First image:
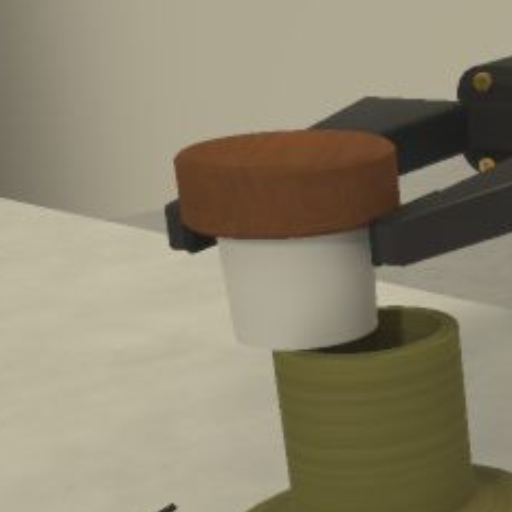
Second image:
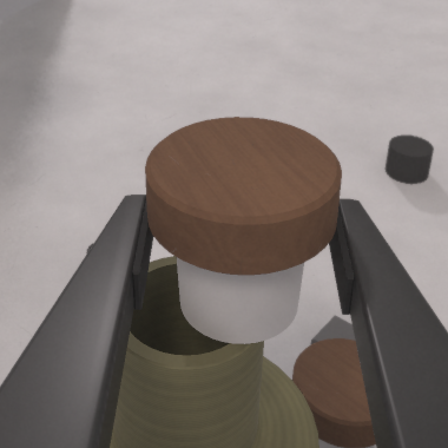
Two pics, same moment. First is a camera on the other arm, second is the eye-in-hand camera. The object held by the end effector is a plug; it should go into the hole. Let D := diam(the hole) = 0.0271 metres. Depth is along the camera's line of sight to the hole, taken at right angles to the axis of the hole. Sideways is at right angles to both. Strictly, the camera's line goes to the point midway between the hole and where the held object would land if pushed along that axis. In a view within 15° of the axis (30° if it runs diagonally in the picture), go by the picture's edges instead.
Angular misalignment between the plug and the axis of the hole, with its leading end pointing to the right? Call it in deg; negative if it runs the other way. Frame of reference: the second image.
+1
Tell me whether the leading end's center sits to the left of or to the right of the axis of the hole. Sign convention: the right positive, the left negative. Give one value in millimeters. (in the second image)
+10.9
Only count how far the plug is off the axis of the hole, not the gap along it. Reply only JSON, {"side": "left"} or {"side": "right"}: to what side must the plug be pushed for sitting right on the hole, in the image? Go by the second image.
{"side": "left"}
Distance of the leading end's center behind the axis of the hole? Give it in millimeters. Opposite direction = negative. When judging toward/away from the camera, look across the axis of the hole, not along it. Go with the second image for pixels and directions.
+2.0
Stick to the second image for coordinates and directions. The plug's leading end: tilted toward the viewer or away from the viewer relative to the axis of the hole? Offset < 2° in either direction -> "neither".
neither
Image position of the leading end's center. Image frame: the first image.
(307, 328)
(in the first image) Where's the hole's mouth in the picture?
(366, 330)
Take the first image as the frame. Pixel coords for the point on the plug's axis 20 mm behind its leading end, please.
(295, 225)
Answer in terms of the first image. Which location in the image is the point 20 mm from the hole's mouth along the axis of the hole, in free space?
(354, 226)
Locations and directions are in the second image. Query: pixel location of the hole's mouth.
(187, 305)
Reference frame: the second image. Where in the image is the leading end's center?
(239, 299)
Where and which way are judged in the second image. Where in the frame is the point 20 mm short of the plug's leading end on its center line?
(241, 222)
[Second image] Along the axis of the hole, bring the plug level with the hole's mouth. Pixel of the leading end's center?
(238, 300)
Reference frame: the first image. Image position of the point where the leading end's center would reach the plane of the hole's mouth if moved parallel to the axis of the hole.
(307, 330)
